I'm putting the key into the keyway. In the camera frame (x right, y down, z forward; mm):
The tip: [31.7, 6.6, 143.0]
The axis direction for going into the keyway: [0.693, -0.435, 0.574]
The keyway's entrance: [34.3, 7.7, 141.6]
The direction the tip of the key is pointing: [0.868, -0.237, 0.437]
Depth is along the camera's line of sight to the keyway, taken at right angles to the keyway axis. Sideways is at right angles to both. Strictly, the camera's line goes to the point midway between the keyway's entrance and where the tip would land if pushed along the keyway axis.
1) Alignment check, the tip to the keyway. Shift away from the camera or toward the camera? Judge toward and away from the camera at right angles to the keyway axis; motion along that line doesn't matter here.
Toward
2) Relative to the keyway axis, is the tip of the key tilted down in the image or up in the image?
Down
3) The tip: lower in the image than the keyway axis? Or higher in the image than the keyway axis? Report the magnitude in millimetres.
Higher, 3 mm
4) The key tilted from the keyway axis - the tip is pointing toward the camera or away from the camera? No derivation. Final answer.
Toward
